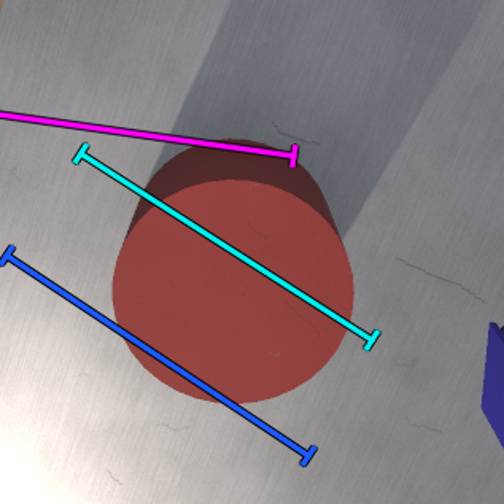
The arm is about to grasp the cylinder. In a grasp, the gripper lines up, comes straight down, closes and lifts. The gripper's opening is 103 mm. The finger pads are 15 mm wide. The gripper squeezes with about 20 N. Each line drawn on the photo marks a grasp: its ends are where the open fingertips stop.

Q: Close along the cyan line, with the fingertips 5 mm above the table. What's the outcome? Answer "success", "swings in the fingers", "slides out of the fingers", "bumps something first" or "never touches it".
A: success
